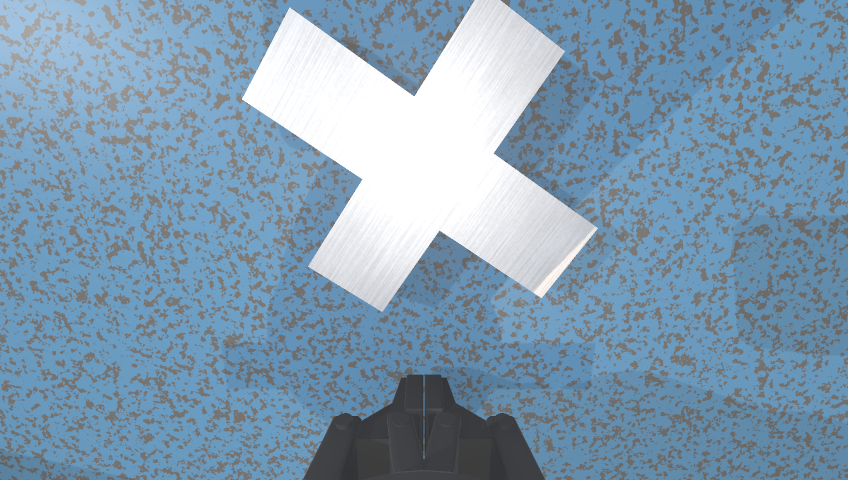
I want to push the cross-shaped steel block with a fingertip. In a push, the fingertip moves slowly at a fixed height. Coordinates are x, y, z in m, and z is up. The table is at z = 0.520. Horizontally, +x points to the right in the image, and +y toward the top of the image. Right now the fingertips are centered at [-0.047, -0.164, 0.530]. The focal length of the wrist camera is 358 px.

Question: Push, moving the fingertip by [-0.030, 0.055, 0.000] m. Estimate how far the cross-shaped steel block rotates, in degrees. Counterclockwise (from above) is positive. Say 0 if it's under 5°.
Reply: -29
